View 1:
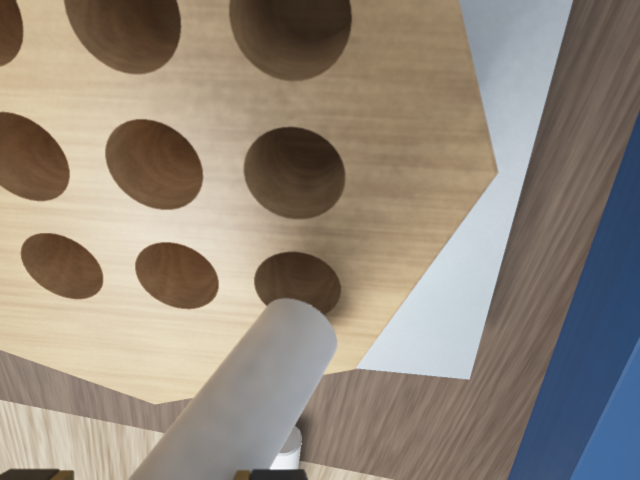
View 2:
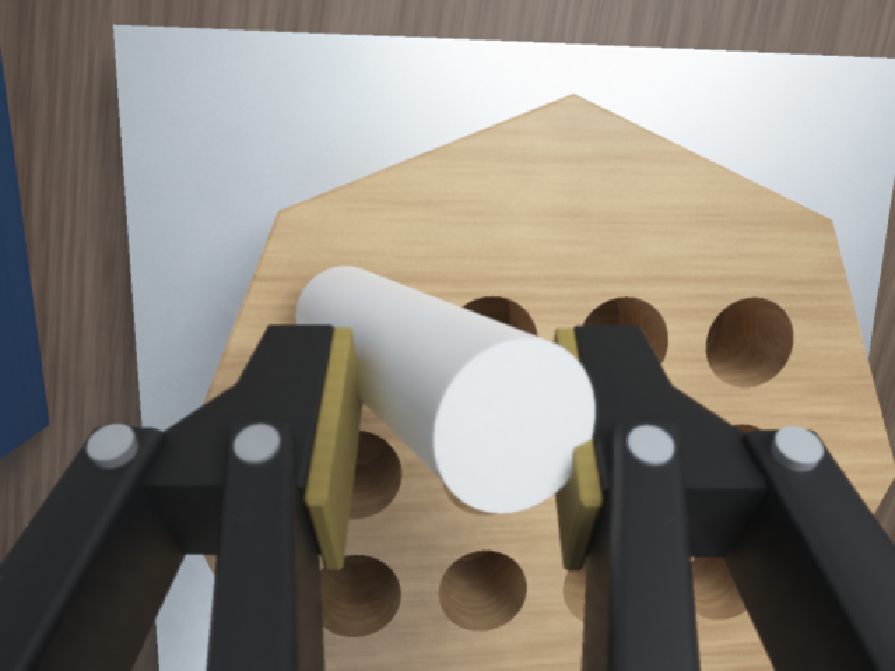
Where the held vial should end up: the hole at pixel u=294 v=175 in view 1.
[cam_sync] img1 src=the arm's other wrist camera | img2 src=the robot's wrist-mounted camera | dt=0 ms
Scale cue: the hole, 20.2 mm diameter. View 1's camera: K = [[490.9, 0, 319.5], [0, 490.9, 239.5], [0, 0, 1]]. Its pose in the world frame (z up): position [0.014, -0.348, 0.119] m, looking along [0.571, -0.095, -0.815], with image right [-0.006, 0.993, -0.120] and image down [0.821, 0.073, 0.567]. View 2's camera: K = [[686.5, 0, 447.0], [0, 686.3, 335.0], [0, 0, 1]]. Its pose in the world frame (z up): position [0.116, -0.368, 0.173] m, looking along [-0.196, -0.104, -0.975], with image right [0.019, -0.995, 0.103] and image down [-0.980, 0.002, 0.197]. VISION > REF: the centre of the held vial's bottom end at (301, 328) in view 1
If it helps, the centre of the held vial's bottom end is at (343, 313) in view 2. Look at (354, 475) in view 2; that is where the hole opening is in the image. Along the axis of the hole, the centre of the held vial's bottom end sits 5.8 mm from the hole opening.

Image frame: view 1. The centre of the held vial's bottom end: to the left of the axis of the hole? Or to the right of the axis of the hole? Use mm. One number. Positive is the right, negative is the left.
9.6

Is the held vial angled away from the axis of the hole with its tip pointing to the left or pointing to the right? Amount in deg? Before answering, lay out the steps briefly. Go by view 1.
Tip at (301, 328)
30 mm back along its center line: (228, 436)
If it were straight, that would be at (275, 450)
The difference has a component of 49.1 px to the left
At about 5.59 px/mm, that's 49.1 / 5.59 = 8.8 mm
Its tail end leans asin(8.8 / 30) = 17° that way, so its tip points to the right
Answer: 17° right

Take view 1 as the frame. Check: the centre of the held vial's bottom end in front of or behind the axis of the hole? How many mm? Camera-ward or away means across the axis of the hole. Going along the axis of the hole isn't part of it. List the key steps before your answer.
View 1: tip at (301, 328), hole at (294, 175)
View 2: tip at (343, 313), hole at (354, 475)
Let g be the gap along the axis, d the offset away from view 1's camera, and s the offset to the right in view 1
s ≈ 9.6 mm
In view 1 it looks 31.9 mm out along the axis: 0.49 g + 0.87 d - 0.09 s = 31.9
In view 2 it looks -30.5 mm out along the axis: 0.39 g - 0.91 d - 0.14 s = -30.5
Solving: g = 5.7 mm, d = 34.5 mm
Answer: 34.5 mm behind
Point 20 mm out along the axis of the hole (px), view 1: (274, 232)
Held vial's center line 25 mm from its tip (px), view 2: (383, 339)
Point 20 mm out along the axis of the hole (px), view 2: (351, 518)
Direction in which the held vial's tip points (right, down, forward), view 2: [-0.39, -0.20, 0.90]
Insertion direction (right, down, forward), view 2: [-0.10, -0.20, 0.98]
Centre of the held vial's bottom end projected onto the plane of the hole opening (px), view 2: (344, 308)
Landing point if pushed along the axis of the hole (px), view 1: (305, 311)

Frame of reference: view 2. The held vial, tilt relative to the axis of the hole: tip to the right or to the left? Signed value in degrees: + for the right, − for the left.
-17

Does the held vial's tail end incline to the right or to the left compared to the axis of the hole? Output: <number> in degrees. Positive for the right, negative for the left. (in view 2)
17
